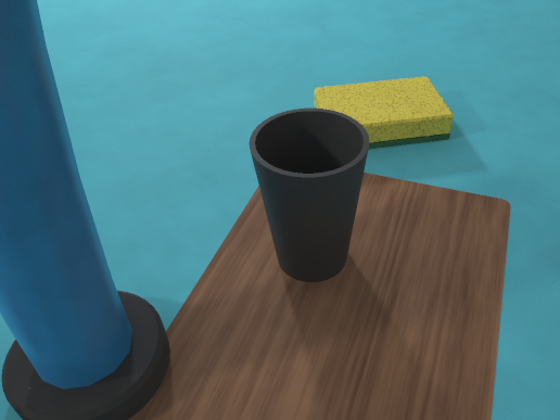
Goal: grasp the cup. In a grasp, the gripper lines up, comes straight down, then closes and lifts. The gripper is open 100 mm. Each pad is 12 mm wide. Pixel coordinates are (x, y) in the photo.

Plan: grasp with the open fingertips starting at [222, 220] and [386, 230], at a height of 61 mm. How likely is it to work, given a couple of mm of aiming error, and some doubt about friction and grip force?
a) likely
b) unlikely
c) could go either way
b
